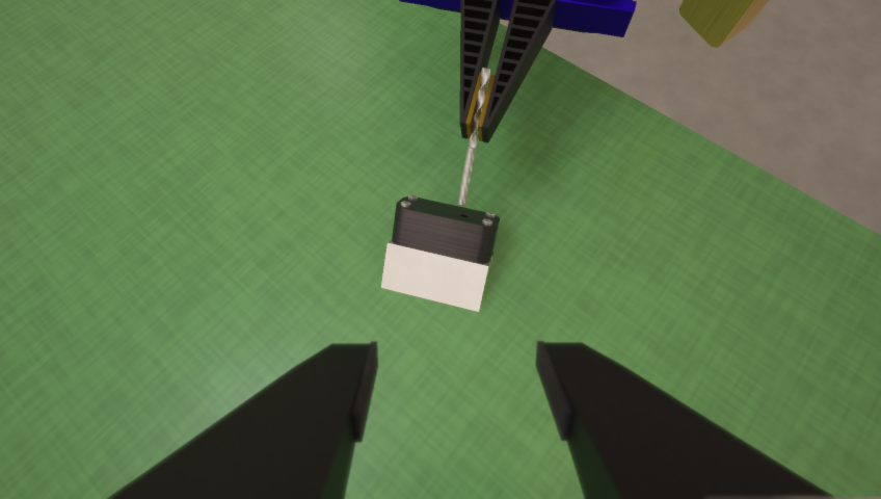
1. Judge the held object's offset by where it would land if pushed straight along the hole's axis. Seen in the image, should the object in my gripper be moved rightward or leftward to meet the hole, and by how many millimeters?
Rightward, 3 mm
